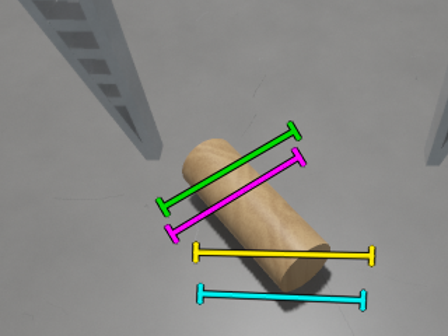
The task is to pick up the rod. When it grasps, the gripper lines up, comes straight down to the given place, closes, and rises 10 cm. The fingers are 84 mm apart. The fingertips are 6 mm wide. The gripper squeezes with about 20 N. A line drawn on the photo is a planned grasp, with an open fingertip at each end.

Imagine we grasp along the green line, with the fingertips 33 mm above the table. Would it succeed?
No.
